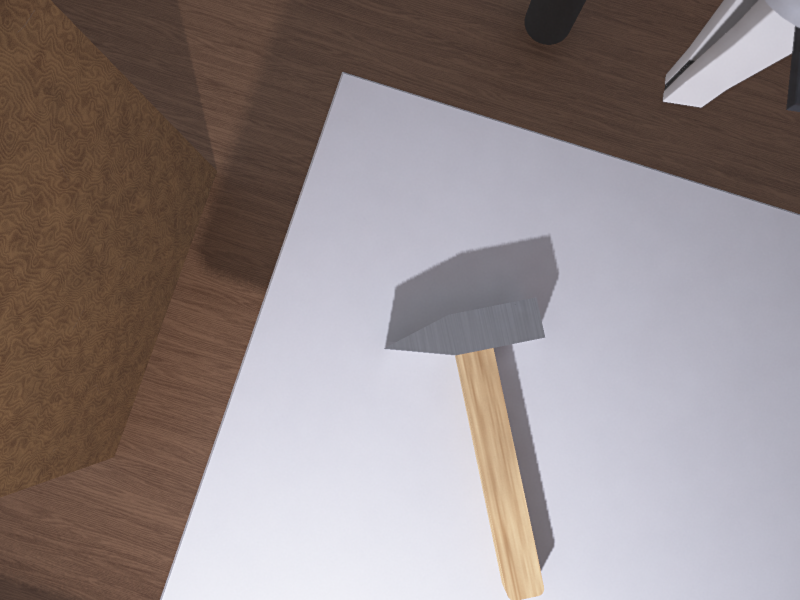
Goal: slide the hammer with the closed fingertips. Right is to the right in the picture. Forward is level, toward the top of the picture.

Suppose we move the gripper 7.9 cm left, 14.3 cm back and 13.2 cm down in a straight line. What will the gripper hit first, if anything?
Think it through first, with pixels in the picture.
Path of the gripper's tip: (684, 90) to (514, 335)
Height above the table: 13.5 cm to 0.3 cm
After 16.6 cm, a finger hits the hammer at (536, 297).
Answer: The hammer
